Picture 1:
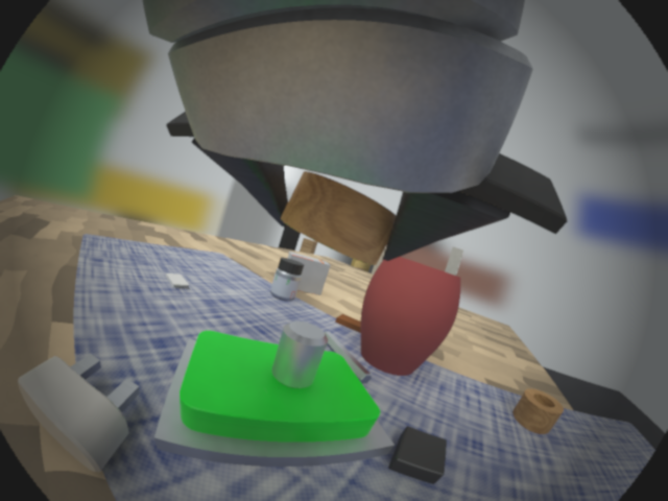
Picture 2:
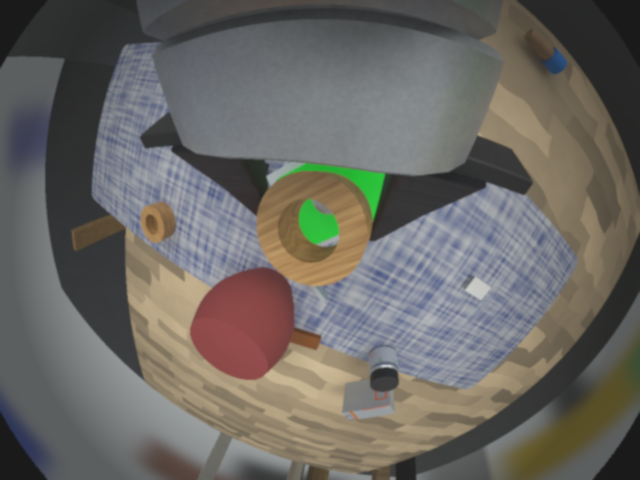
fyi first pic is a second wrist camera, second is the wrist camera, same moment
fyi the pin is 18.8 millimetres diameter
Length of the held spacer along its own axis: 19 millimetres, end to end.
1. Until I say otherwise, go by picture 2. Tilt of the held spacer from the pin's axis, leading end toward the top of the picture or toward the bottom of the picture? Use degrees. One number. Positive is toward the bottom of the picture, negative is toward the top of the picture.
3
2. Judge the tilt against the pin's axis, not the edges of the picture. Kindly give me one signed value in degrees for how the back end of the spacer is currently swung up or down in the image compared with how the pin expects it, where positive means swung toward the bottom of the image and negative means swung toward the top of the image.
-3°
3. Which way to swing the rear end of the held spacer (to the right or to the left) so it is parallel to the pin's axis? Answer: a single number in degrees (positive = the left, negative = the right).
-9
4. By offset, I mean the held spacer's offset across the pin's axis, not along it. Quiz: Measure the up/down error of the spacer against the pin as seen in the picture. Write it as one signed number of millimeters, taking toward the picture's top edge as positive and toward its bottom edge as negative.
-3.1 mm
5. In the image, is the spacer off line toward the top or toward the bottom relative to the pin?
Toward the bottom
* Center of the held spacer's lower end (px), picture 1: (328, 240)
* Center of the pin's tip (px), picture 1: (307, 329)
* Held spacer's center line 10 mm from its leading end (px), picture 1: (340, 217)
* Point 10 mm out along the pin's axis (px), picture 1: (314, 307)
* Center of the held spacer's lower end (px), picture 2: (323, 220)
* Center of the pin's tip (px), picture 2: (327, 199)
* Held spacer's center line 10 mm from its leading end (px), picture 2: (315, 225)
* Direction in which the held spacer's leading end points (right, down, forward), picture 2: [0.31, -0.27, 0.91]
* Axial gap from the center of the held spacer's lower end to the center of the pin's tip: 36.2 mm
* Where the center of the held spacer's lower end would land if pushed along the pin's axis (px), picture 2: (332, 204)
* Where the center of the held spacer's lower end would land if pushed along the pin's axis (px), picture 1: (302, 324)
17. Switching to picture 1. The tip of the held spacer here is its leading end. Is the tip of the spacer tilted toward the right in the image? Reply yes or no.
no
